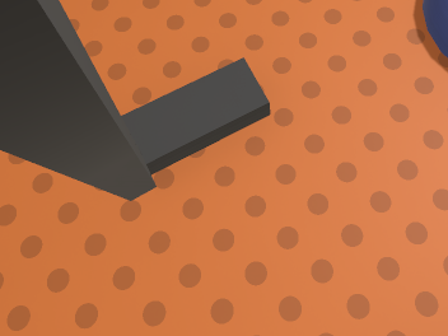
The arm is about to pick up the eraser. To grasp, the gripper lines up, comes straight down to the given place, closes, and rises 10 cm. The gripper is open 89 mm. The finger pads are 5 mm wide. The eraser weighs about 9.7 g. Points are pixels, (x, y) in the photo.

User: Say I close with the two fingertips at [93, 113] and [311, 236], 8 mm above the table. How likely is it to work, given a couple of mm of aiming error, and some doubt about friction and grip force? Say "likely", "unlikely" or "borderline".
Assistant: borderline
